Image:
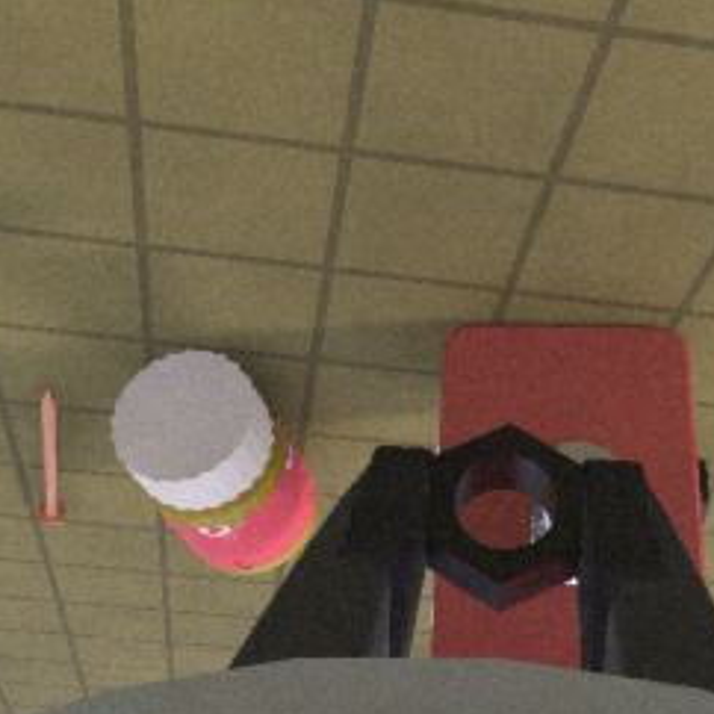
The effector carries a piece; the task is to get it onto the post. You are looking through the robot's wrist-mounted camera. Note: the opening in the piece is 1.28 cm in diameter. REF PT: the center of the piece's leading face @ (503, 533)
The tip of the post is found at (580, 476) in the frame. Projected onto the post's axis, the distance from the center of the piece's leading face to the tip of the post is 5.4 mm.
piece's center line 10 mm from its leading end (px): (505, 501)
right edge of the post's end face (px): (622, 481)
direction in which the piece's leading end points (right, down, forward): [0.02, 0.47, 0.88]
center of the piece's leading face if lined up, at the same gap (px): (583, 459)
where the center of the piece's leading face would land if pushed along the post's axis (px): (502, 549)
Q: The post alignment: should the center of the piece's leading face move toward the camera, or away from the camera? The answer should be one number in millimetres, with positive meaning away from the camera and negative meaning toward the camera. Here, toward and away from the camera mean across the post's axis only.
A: 12
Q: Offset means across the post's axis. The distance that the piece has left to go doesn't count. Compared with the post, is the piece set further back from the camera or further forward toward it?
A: Further forward
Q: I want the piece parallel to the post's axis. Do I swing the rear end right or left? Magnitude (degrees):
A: 0°
